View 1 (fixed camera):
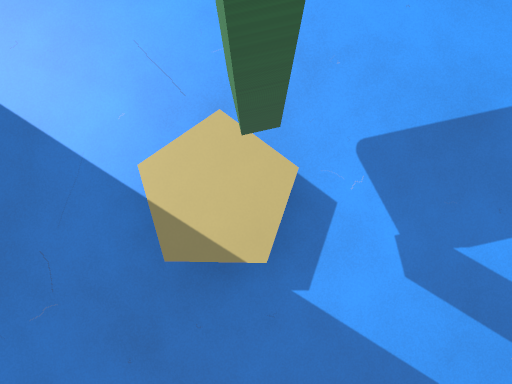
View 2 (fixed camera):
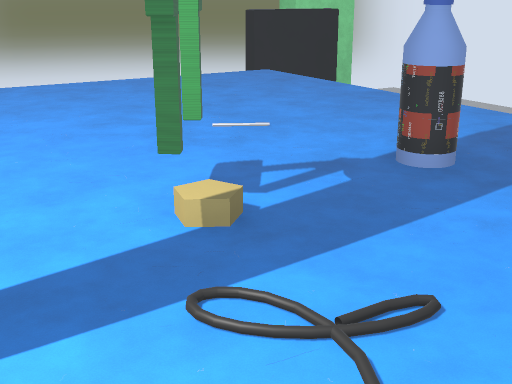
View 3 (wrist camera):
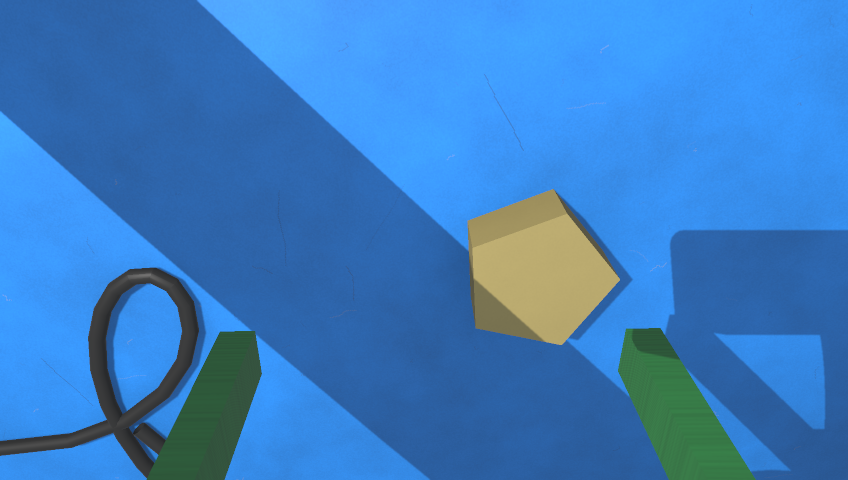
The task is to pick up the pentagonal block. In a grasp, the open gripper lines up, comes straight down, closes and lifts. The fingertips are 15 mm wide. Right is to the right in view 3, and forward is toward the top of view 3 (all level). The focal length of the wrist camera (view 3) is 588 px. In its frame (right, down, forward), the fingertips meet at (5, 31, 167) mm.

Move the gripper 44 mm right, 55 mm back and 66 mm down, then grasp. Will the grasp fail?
Yes

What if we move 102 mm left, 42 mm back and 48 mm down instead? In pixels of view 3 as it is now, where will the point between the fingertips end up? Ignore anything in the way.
(171, 360)

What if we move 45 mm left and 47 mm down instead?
(309, 268)
